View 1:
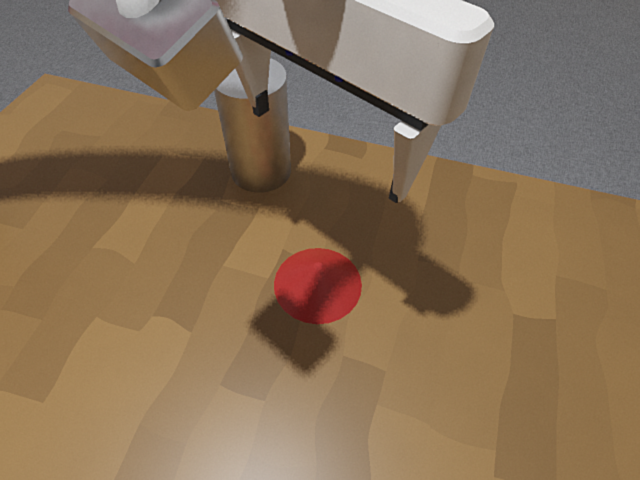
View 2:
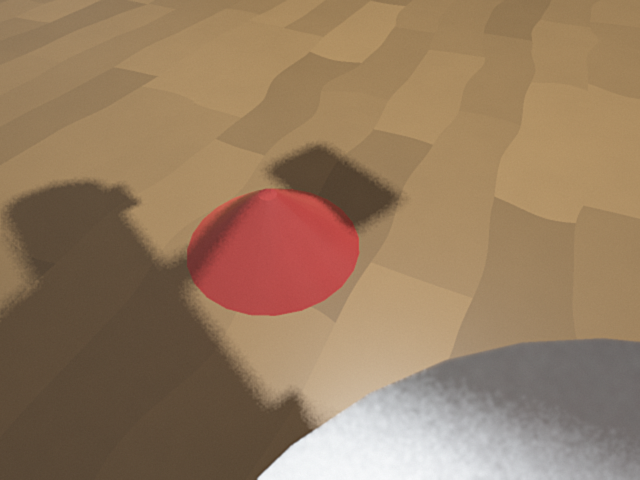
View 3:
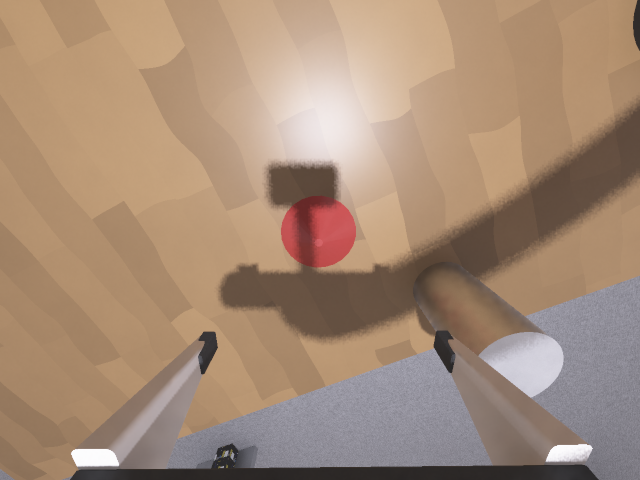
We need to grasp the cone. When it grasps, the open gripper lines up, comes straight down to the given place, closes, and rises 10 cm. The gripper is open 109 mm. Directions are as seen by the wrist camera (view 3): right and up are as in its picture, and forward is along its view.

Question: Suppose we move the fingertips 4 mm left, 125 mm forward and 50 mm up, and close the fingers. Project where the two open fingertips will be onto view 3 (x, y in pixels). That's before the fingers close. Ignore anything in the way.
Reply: (263, 239) and (373, 239)

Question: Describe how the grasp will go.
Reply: It slips out of the fingers as they lift.
